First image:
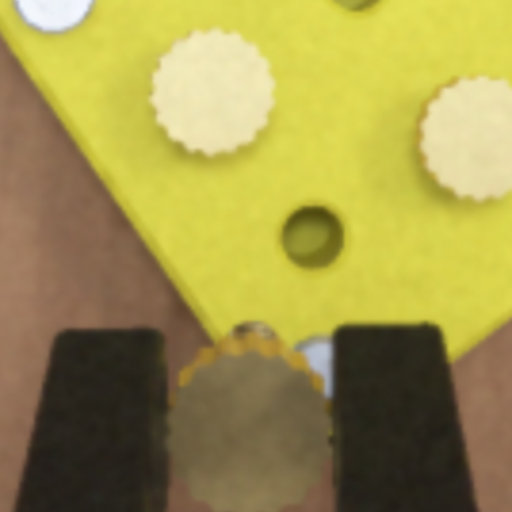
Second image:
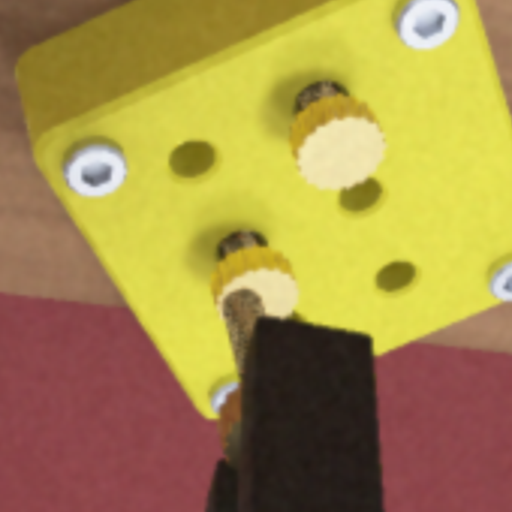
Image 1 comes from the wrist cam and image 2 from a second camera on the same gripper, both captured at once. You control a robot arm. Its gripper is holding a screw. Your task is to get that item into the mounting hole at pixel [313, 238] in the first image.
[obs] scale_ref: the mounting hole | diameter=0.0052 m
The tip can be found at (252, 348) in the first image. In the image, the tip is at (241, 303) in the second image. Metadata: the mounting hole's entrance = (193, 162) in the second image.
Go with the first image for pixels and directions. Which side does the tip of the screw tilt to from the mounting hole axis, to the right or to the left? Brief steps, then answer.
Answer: Tip at (252, 348)
10 mm back along its center line: (250, 391)
If it were straight, that would be at (264, 378)
The difference has a component of 13.6 px to the left
At about 16.35 px/mm, that's 13.6 / 16.35 = 0.8 mm
Its rear end leans asin(0.8 / 10) = 5° that way, so its tip points to the right
=> Right

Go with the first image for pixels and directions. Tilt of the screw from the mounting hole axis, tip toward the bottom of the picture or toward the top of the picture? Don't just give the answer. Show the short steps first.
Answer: Tip at (252, 348)
10 mm back along its center line: (250, 391)
If it were straight, that would be at (264, 378)
The difference has a component of 13.1 px toward the bottom of the picture
At about 16.77 px/mm, that's 13.1 / 16.77 = 0.8 mm
Its rear end leans asin(0.8 / 10) = 5° that way, so its tip points toward the top of the picture
=> Up

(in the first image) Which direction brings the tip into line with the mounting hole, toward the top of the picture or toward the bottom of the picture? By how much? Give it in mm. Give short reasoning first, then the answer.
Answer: Tip at (252, 348), mounting hole at (313, 238)
Gap along the axis ≈ 29.7 mm
Pushed straight in, it lands at (225, 282)
Its miss has a component of 42.9 px toward the bottom of the picture
Scale that way ≈ 12.59 px/mm
Offset = 42.9 / 12.59 = 3.4 mm
=> Up, 3.4 mm
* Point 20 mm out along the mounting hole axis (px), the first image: (342, 273)
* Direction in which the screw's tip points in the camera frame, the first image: [0.00, 0.02, 1.00]
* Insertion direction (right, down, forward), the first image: [-0.08, 0.09, 0.99]
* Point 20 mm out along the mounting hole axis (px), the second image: (234, 289)
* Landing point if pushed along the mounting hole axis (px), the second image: (177, 106)

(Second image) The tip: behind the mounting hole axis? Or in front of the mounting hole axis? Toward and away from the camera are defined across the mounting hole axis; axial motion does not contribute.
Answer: In front

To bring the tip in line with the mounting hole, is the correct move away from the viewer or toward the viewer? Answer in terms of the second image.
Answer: Away
